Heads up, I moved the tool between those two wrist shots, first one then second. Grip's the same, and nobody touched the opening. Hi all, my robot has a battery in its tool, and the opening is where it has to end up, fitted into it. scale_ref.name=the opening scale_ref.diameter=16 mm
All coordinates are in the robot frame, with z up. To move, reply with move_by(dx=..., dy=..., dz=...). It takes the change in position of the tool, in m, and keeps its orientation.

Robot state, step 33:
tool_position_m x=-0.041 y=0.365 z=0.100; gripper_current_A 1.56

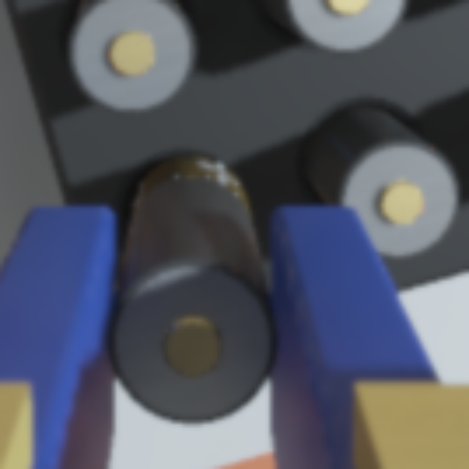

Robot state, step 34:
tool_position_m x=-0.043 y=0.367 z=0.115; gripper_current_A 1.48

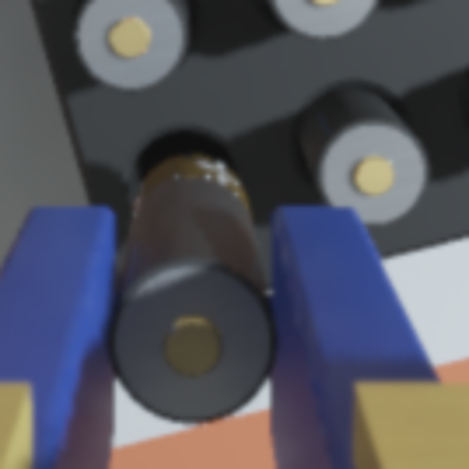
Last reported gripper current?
1.48 A
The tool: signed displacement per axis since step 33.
x=-0.002 y=0.002 z=0.015
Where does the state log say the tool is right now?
x=-0.043 y=0.367 z=0.115
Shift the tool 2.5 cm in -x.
move_by(dx=-0.025, dy=0.000, dz=0.000)
